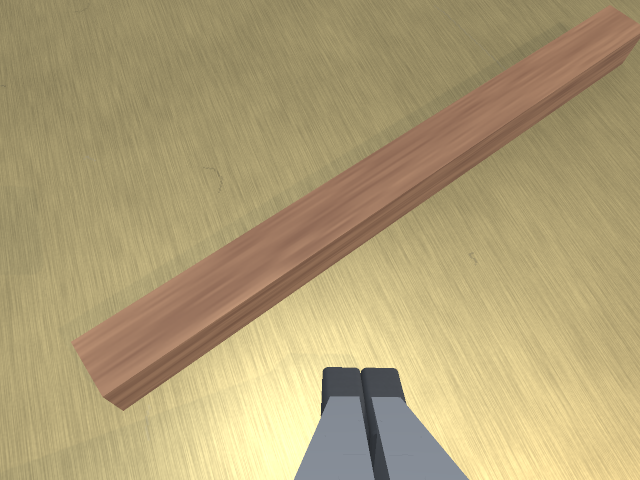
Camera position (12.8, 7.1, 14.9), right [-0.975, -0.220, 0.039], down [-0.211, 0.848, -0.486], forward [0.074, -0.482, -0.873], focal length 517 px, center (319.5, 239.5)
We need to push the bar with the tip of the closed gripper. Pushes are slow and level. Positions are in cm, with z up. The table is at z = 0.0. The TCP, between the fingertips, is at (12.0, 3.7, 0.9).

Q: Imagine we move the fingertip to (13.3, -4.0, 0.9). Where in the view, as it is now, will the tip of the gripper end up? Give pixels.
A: (362, 160)

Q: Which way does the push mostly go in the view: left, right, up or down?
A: up

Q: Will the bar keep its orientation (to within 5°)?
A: No.

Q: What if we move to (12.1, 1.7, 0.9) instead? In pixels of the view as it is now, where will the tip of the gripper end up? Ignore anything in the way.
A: (367, 321)

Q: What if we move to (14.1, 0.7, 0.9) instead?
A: (307, 278)
